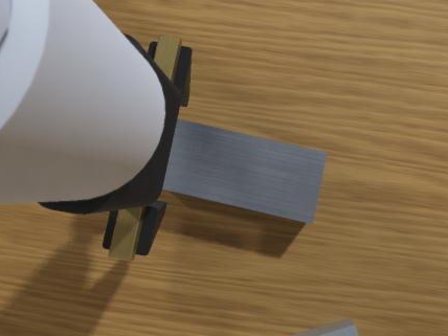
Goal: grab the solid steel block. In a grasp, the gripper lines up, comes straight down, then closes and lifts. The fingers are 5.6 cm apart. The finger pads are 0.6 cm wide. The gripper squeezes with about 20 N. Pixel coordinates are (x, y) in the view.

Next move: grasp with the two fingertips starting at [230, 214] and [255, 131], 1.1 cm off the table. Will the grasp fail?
No.
